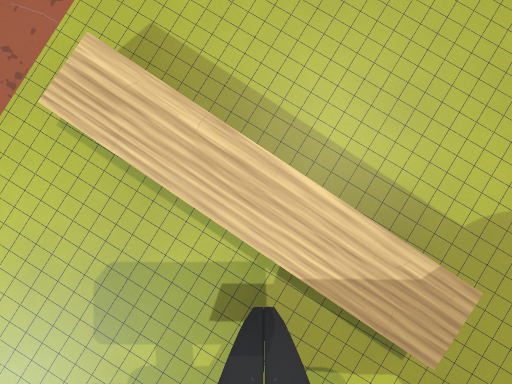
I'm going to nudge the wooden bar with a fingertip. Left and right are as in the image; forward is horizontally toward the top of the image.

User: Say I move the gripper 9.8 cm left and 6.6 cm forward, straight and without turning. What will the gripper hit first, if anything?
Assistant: Nothing
